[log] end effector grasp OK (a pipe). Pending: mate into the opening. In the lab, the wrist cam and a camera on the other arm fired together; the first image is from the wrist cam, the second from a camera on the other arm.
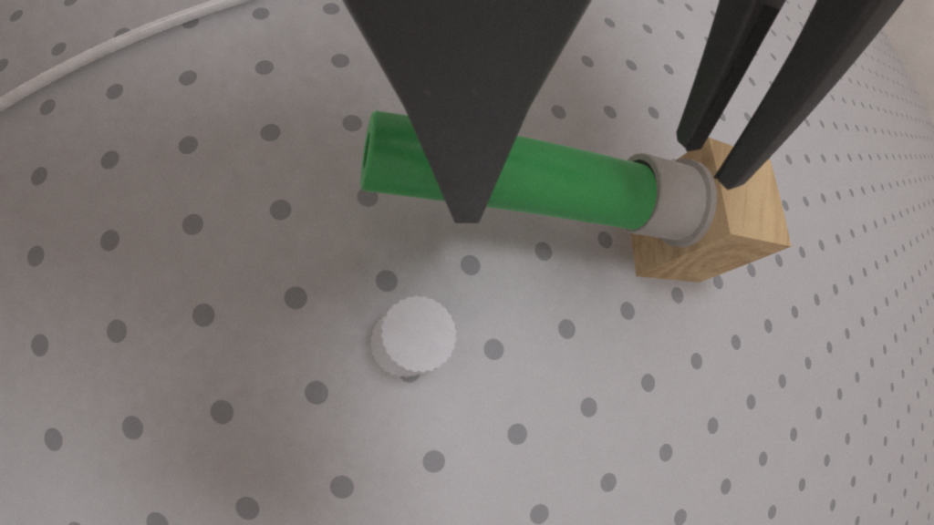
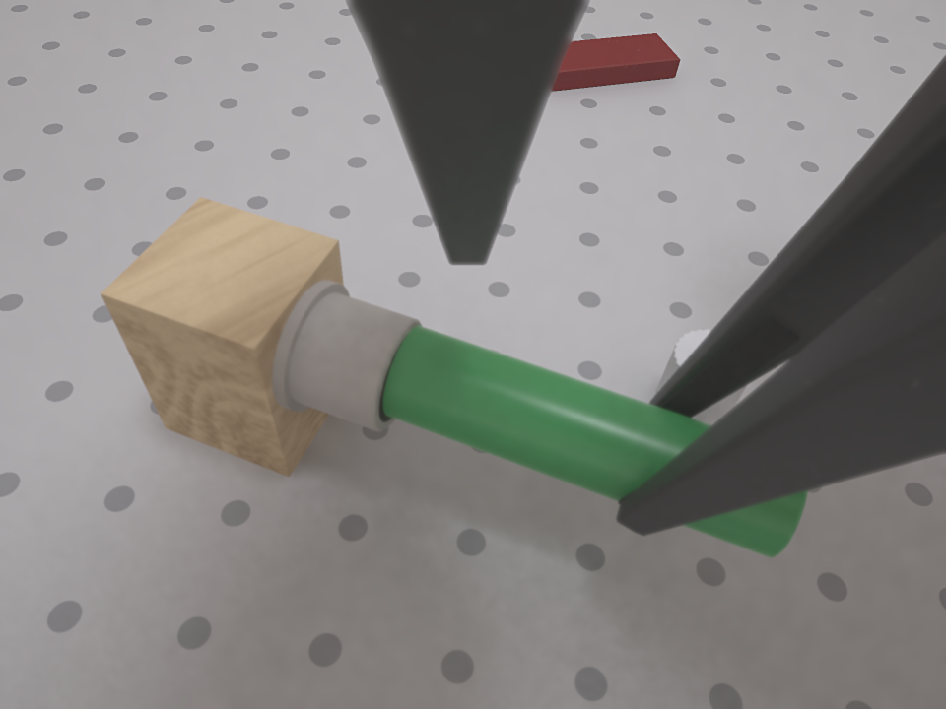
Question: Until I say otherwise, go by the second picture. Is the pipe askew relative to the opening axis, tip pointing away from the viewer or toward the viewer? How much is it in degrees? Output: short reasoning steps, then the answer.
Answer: If it were straight, the pipe would be seen about 75° from end-on
It's seen about 74° from end-on
Its back end leans 75 - 74 = 1° toward the viewer, so its tip points away from the viewer
=> Away, 1 deg
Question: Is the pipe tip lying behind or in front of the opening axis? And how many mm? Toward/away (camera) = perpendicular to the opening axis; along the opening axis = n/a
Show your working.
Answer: The second picture: tip at (404, 370), opening at (400, 376)
The first picture: tip at (635, 196), opening at (634, 192)
Let g be the gap along the axis, d the offset away from the second picture's camera, and s the offset downward in the second picture
s ≈ -1.3 mm
In the second picture it looks 0.4 mm out along the axis: 0.96 g + 0.27 d = 0.4
In the first picture it looks 1.1 mm across the axis (down is positive): 0.91 d - 0.41 s = 1.1
Solving: g = 0.2 mm, d = 0.6 mm
=> Behind, 0.6 mm
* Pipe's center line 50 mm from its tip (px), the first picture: (477, 166)
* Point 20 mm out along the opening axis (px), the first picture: (578, 181)
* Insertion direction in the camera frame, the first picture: [0.94, 0.09, 0.32]
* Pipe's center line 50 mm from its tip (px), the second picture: (639, 454)
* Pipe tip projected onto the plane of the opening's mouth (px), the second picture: (403, 370)
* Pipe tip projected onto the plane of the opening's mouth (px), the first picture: (636, 196)
